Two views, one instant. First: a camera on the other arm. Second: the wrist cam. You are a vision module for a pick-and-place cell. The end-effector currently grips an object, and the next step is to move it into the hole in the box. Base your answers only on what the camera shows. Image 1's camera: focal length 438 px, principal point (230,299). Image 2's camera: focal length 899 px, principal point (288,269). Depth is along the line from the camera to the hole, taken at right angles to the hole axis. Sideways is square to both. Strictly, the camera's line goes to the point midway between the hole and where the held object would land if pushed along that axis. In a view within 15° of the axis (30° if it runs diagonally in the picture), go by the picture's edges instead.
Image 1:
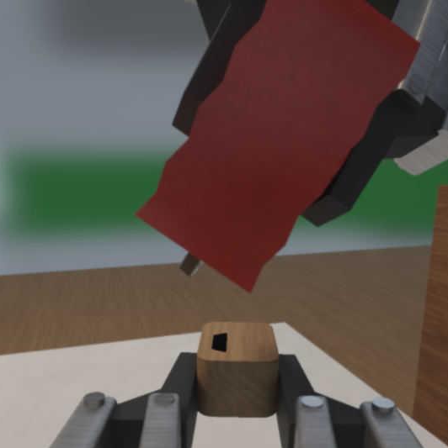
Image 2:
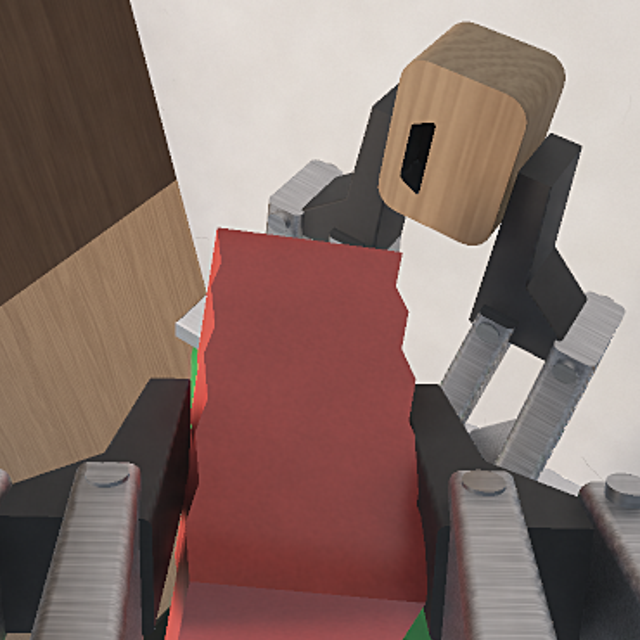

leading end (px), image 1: (189,267)
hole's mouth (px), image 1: (219,341)
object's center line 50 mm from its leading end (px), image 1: (320,69)
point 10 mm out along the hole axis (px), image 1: (219,307)
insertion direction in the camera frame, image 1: [-0.01, 0.96, 0.27]
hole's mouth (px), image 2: (416,156)
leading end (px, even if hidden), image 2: (293,279)
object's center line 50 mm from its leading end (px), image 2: (288,572)
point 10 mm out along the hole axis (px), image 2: (386,185)
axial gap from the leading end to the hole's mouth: 24 mm
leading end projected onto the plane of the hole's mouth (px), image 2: (367,205)
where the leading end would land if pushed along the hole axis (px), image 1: (190,362)

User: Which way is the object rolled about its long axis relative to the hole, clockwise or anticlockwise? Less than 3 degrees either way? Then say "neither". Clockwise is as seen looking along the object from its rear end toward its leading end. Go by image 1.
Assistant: clockwise

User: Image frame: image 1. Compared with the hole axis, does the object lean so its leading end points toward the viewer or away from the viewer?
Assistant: away

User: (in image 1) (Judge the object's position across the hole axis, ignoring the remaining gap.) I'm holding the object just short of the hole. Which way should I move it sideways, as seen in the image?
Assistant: Right.

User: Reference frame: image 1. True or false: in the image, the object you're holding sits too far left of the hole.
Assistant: True

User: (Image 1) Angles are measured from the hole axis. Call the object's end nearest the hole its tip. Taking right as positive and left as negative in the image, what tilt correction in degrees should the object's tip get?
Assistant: 33°

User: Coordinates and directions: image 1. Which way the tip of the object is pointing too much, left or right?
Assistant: It points too much to the left.

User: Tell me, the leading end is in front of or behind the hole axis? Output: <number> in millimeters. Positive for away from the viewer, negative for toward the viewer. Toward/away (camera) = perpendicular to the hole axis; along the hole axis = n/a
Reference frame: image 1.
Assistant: -14

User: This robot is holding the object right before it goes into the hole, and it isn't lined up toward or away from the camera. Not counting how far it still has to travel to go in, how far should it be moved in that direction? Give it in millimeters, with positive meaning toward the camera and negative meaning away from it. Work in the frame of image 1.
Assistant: -14 mm
